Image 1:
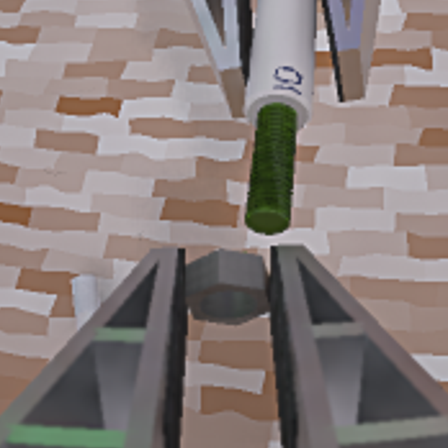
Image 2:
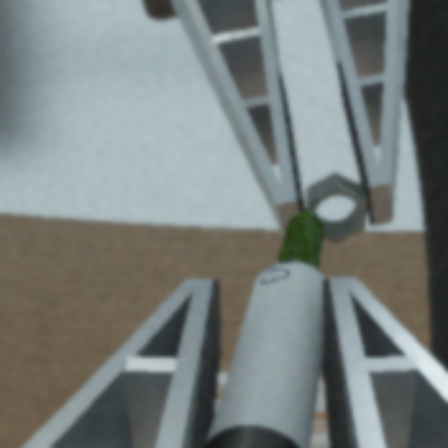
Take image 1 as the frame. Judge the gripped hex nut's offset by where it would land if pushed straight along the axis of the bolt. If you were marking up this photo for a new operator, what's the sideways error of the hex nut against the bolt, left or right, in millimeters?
Left, 4 mm

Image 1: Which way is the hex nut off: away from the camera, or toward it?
away

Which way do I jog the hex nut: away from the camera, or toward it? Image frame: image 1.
toward

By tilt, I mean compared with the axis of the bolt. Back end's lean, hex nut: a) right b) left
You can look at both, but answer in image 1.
a

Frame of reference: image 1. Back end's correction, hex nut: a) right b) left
b
